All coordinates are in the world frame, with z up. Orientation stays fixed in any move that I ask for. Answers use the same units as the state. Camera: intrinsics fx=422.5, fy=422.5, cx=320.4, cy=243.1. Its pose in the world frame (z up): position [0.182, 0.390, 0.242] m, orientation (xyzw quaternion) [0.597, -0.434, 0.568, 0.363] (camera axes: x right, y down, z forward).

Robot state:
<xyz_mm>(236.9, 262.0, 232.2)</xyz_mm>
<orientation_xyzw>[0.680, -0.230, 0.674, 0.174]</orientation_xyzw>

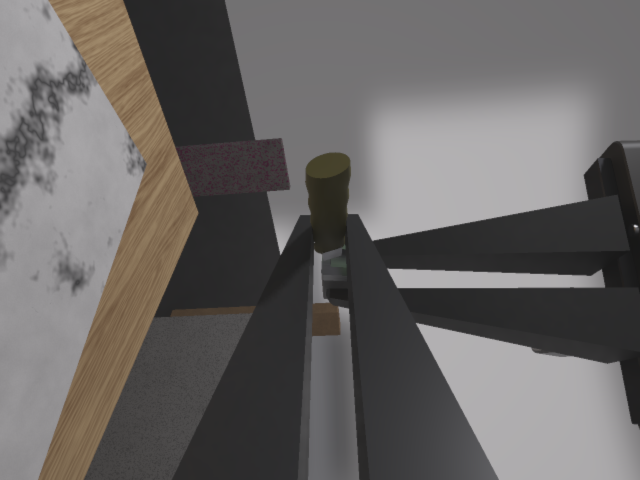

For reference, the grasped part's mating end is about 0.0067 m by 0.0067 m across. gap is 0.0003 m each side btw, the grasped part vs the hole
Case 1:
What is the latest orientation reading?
[0.680, -0.230, 0.674, 0.174]
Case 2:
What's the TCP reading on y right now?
262.0
